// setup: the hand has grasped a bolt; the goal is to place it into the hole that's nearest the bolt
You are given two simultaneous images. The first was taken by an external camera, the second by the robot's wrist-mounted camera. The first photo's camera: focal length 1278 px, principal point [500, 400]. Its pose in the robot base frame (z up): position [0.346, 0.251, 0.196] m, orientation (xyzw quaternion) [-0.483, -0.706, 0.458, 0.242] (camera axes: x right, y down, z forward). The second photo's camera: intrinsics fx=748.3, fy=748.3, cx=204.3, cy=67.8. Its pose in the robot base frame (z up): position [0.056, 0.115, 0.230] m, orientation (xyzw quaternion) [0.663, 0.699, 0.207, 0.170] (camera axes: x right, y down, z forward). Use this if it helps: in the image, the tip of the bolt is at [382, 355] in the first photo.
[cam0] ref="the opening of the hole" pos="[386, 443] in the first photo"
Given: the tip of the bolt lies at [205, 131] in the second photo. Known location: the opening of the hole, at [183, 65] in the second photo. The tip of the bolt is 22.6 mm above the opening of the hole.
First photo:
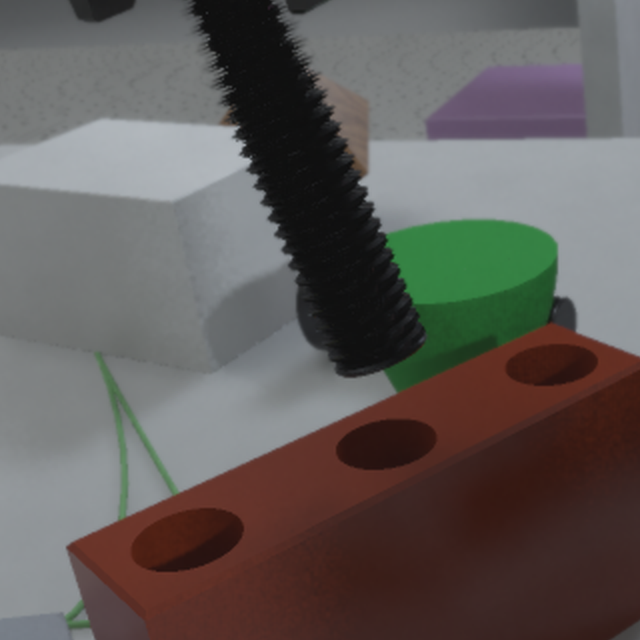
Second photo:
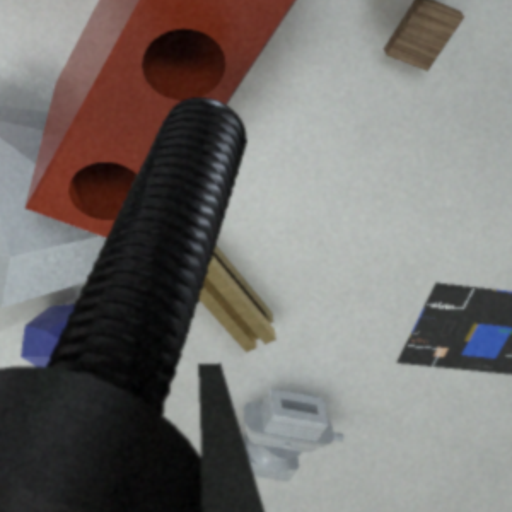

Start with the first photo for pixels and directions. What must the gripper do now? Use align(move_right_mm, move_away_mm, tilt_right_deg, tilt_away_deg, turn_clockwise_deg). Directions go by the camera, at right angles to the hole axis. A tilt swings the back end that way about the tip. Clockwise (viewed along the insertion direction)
align(-2.0, 5.9, 13, -8, 0)
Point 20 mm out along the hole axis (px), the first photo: [372, 356]
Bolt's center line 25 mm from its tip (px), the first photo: [332, 237]
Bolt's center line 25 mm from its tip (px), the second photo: [178, 202]
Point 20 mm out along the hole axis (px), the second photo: [185, 110]
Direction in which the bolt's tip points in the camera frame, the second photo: [0.23, -0.50, 0.84]
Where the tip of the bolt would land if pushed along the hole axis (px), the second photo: [202, 79]
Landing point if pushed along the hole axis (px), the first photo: [398, 455]
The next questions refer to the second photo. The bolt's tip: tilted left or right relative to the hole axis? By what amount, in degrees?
15° right
